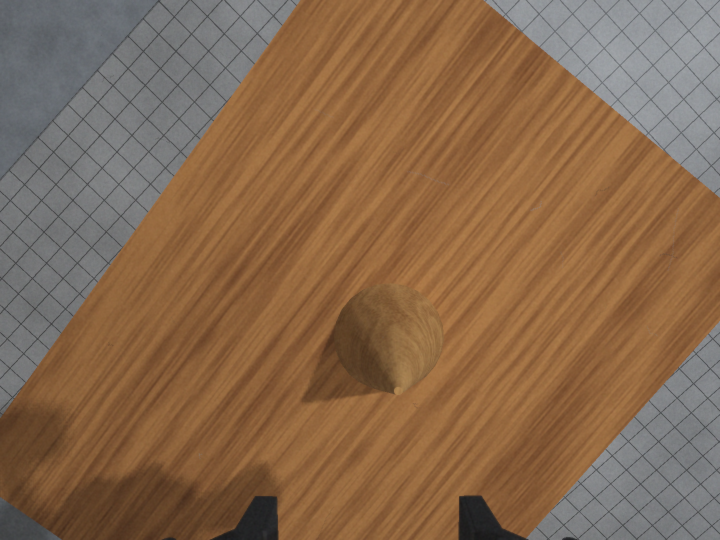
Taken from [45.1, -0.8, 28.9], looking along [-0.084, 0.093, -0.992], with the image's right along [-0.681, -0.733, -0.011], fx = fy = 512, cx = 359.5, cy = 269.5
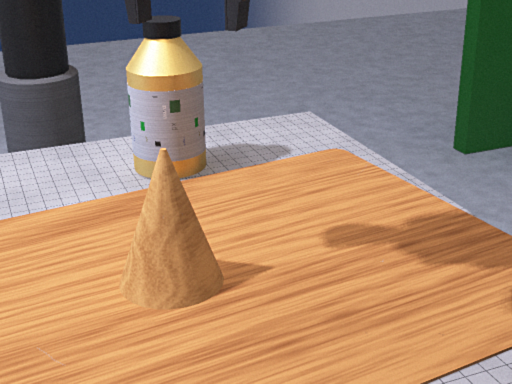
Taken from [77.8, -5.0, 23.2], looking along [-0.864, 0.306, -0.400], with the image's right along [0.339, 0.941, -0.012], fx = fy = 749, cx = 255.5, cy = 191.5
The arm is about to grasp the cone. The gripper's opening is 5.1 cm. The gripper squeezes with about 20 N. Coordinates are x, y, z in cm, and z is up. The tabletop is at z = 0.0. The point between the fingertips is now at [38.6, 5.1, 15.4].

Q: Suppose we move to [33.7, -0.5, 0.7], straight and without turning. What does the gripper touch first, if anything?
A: The cone

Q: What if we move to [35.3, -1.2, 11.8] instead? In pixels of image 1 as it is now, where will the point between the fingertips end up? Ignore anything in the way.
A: [565, 408]

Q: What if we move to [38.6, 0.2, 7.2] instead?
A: [451, 332]
